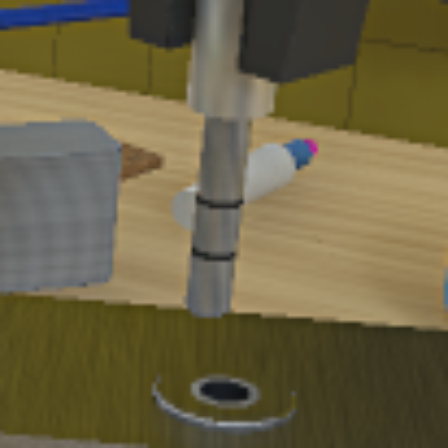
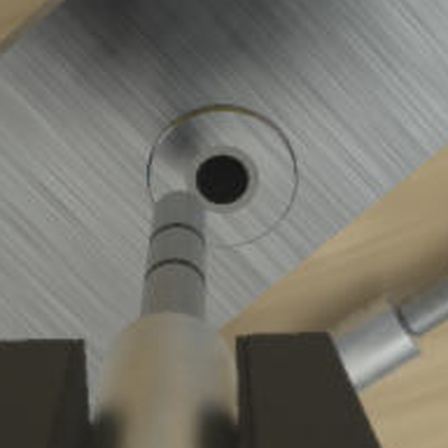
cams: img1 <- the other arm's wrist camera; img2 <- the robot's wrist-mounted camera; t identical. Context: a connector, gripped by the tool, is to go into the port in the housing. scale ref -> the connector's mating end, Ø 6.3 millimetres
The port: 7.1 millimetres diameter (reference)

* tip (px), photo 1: [207, 312]
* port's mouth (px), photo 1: [225, 391]
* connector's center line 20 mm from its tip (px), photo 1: [221, 177]
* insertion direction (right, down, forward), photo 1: [-0.04, 0.90, 0.44]
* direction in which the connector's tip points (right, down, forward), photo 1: [-0.04, 0.90, 0.44]
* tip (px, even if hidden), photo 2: [179, 211]
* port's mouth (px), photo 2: [222, 179]
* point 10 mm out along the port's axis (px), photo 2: [223, 215]
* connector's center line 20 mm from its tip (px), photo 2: [173, 306]
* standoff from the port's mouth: 10.2 mm
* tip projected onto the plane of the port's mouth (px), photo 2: [182, 175]
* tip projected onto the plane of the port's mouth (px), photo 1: [200, 377]
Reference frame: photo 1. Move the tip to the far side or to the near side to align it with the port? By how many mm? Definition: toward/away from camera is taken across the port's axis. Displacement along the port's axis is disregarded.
3.8 mm to the near side
